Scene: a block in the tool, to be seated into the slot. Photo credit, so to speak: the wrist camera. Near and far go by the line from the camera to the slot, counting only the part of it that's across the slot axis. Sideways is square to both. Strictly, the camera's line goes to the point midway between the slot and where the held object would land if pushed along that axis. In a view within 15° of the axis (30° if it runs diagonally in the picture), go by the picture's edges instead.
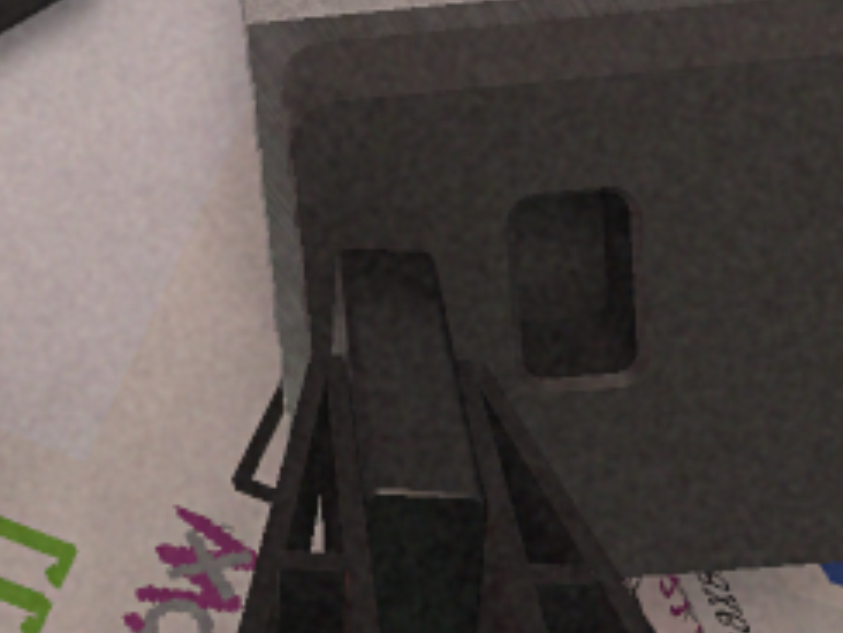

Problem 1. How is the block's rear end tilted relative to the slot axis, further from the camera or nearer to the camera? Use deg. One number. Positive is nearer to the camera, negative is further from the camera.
-4
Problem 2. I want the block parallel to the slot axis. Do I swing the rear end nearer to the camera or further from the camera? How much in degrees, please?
nearer, 4°
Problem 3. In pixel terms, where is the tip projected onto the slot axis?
(594, 325)
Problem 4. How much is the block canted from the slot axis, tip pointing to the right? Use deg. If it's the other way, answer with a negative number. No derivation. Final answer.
4
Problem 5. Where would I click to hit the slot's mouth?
(578, 291)
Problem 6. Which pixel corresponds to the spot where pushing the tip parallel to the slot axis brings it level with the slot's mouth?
(373, 295)
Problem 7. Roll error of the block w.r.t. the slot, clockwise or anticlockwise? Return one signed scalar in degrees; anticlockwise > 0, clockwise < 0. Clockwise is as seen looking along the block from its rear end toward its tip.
-7
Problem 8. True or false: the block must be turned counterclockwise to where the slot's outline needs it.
True
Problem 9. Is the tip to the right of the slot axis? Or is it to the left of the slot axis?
left
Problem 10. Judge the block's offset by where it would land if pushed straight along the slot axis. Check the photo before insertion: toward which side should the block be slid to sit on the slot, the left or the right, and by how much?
The right, 17.1 mm
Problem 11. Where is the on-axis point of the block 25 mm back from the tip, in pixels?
(413, 544)
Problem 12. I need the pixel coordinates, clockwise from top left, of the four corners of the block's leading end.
(336, 246), (435, 250), (425, 409), (329, 404)
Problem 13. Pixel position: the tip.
(381, 328)
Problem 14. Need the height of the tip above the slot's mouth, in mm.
5.6 mm
